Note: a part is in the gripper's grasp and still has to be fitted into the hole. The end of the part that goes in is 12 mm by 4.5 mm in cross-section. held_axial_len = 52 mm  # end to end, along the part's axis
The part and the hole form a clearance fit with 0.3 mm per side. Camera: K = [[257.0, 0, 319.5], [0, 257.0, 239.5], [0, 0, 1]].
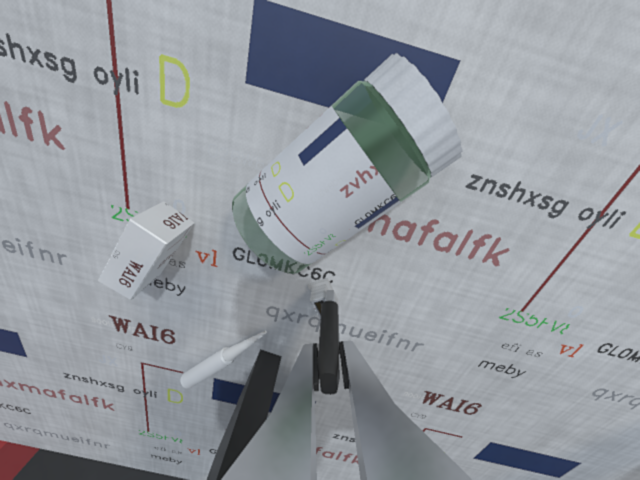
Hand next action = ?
Swing the part's rear end 2 deg to the near side, pivoting on its tip. Turn it 19 deg counterclockwise, as seen from its rear end. Shift the part 4.4 mm left and 10.7 mm to the far side. Then guide it straight in.
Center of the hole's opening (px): [322, 309]
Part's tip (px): [330, 297]
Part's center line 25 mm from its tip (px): [329, 331]
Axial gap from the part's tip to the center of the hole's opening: 1.5 mm
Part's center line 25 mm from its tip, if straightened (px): [329, 330]
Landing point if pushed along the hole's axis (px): [330, 296]
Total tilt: 2 deg
